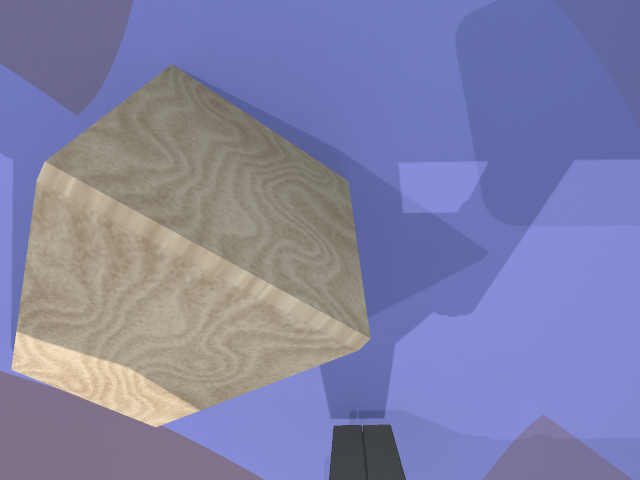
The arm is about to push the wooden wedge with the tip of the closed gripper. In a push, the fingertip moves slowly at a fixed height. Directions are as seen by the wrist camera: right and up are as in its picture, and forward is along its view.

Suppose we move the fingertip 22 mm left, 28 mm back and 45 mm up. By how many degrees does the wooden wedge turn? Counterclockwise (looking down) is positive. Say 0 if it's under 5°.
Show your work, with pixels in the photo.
The push goes from [361, 443] to [250, 252].
In the photo, it goes mostly up.
The center of mass is at [170, 285]. Projected to the push's height, it's at [181, 260].
The push's line passes right of the center of mass.
Pushing up, right of the center of mass, turns it counterclockwise.
Answer: 17

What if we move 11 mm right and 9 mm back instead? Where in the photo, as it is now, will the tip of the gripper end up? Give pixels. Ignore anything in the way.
[414, 461]
